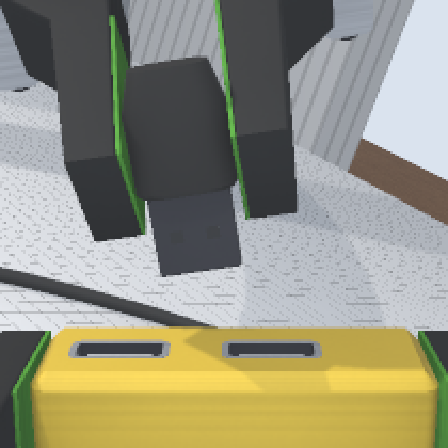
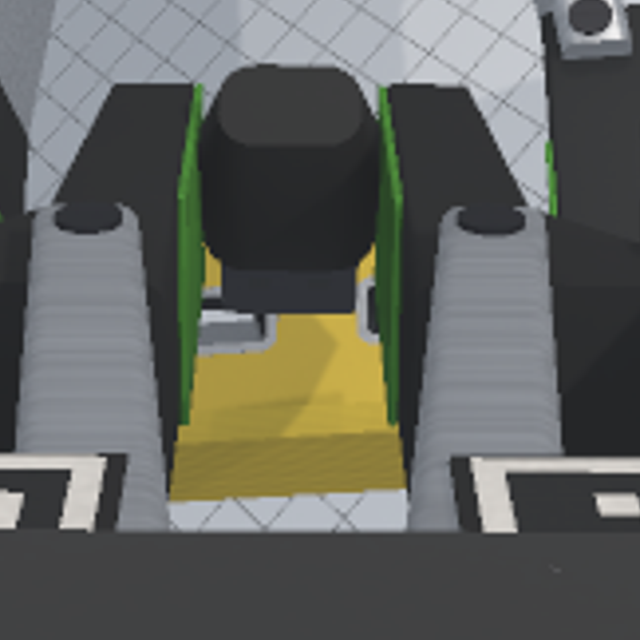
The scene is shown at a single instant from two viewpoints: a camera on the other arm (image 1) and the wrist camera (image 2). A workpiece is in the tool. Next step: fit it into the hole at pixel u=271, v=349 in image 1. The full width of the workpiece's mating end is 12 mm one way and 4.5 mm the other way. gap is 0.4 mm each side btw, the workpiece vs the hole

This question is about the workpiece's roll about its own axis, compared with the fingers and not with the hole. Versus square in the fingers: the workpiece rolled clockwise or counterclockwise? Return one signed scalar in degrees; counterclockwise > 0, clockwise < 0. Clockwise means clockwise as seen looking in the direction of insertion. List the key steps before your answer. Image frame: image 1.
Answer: Across its tip, its midline runs from [161, 273] to [242, 261]
Square in the fingers, that would run from [161, 273] to [242, 261]
So it's rolled about 0°
Answer: 0
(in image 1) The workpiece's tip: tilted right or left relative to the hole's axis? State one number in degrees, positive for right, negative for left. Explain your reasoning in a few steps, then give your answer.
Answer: Tip at [201, 267]
20 mm back along its center line: [178, 133]
If it were straight, that would be at [200, 131]
The difference has a component of 21.4 px left
At about 7.1 px/mm, that's 21.4 / 7.1 = 3.0 mm
Its tail end leans asin(3.0 / 20) = 9° that way, so its tip points right
Answer: 9
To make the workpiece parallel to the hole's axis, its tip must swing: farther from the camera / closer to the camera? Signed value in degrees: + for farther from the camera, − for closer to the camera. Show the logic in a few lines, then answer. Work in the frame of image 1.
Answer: If it were straight, the workpiece would be seen about 73° from end-on
It's seen about 73° from end-on
Its tail end leans 73 - 73 = 0°
Answer: 0
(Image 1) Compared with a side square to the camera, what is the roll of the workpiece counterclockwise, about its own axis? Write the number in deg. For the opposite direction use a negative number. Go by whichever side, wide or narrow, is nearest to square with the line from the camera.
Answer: -5
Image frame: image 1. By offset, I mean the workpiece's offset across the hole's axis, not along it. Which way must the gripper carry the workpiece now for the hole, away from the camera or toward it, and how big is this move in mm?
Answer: Toward the camera, 3.8 mm.
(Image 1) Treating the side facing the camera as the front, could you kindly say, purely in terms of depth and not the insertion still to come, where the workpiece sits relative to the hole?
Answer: Behind it
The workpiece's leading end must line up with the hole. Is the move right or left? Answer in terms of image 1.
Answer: right
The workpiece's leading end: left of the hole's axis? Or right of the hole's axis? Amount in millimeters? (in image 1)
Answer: 10.3 mm left
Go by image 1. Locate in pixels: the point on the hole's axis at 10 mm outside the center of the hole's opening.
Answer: [272, 285]
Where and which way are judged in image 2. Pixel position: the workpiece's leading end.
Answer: [289, 292]
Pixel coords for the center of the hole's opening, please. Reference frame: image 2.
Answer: [202, 321]
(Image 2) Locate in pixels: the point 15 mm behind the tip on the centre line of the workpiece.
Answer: [289, 204]
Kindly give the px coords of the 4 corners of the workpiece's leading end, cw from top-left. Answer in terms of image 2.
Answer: [223, 270], [355, 271], [355, 315], [222, 314]
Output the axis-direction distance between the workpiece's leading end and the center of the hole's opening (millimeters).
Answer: 11.5
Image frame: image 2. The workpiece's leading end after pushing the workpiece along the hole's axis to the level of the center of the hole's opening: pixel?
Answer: [307, 350]
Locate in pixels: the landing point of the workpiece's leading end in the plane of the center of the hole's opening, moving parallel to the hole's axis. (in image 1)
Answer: [202, 340]
